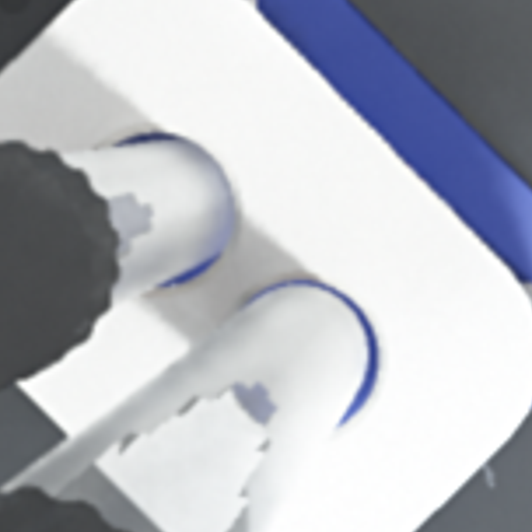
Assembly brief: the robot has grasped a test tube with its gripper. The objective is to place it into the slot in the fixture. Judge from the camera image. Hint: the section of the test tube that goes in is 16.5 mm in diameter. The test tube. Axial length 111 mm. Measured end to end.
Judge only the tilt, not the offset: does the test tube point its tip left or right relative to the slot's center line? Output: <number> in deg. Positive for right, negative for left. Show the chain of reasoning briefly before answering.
Tip at (299, 352)
50 mm back along its center line: (212, 448)
If it were straight, that would be at (212, 448)
The difference has a component of 0.0 px right
At about 11.34 px/mm, that's 0.0 / 11.34 = 0.0 mm
Its rear end leans asin(0.0 / 50) = 0° that way
Final answer: 0
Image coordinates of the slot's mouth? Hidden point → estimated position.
(300, 359)
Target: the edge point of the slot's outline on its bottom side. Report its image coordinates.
(300, 438)
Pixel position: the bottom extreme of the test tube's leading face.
(299, 414)
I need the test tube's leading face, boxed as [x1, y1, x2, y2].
[238, 291, 360, 413]
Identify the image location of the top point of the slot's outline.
(300, 281)
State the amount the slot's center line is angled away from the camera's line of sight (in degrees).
13 degrees
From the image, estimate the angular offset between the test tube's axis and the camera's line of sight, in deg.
13 degrees
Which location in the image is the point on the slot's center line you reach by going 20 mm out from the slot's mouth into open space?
(272, 391)
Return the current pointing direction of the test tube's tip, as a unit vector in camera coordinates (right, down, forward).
[0.01, 0.01, 1.00]
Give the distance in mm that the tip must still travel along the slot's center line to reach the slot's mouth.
Can't tell exactly from nearly end-on: probably 0 to 14 mm. A look from the side would help.
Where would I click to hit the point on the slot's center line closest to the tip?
(298, 361)
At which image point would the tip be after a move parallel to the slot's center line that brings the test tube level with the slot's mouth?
(301, 350)
